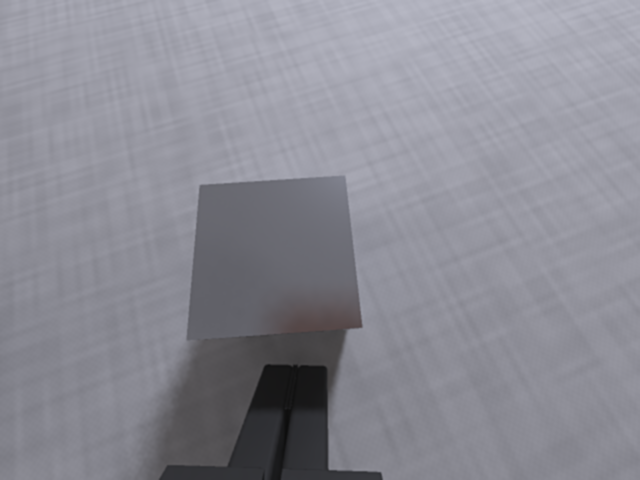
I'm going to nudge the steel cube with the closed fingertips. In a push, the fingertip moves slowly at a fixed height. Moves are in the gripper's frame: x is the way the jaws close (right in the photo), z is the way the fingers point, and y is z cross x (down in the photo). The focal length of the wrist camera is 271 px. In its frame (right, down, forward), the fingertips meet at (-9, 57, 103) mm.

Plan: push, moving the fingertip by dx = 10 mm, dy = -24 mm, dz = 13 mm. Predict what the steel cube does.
It slides, and turns counterclockwise by about 15° (seen from above).

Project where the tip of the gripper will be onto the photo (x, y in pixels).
(324, 315)

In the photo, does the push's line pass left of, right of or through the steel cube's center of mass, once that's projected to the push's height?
Right of it

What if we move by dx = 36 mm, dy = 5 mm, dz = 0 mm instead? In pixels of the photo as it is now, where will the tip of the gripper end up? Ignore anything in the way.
(390, 404)

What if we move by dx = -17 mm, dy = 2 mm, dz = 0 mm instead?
(251, 392)
